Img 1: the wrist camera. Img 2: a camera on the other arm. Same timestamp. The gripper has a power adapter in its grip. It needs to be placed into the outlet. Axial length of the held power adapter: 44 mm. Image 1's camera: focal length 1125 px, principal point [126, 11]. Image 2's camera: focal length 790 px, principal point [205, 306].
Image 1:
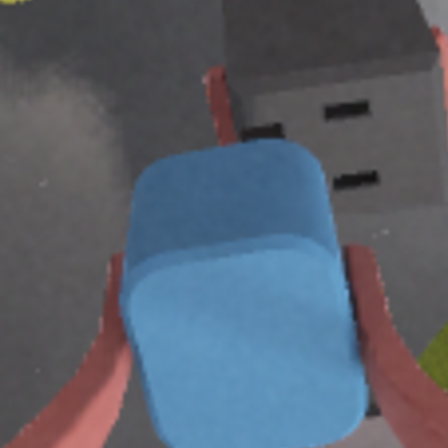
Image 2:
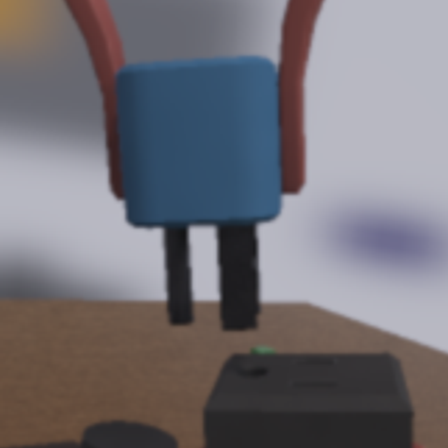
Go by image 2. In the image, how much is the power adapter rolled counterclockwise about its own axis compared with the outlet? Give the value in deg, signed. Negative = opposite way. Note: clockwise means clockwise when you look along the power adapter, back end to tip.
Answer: 3
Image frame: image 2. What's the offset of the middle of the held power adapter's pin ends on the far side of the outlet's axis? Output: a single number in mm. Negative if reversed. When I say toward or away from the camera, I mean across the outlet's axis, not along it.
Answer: 4.3
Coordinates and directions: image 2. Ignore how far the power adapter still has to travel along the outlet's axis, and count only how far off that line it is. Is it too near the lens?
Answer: No
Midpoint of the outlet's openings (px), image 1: [318, 150]
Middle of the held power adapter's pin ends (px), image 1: [236, 172]
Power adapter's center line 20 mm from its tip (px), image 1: [239, 244]
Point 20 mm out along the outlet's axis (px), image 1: [331, 219]
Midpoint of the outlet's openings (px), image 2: [284, 371]
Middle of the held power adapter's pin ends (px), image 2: [213, 322]
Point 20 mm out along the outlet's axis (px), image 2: [281, 259]
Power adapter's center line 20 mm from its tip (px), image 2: [207, 211]
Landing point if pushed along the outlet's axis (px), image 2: [215, 366]
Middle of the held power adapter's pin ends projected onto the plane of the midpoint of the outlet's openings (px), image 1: [235, 145]
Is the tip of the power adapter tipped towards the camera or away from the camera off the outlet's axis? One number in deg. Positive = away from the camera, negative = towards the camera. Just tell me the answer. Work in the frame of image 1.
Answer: 1
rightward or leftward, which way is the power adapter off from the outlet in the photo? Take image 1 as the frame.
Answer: leftward
